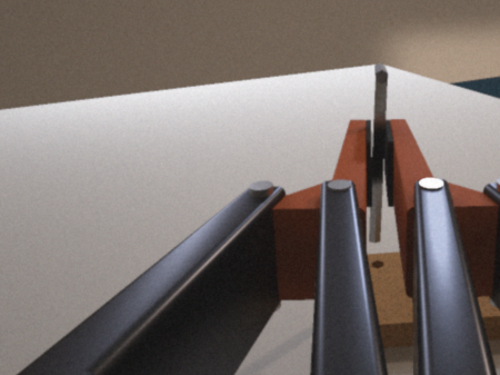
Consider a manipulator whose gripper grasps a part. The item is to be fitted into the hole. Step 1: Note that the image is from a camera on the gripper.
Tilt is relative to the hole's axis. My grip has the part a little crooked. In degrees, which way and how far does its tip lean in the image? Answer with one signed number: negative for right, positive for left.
6.3°
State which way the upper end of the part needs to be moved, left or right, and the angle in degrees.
Left, 6.3 degrees
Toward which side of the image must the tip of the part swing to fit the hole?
Right
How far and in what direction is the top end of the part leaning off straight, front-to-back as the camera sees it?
2.1° away from the camera
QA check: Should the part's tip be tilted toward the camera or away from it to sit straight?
The tip should be tilted 2.1° away from the camera.
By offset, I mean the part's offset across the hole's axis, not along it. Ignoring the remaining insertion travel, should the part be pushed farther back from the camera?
Yes.
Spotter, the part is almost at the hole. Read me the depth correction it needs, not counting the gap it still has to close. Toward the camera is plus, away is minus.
-3.9 mm
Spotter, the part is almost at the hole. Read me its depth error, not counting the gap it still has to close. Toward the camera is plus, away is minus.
+3.9 mm
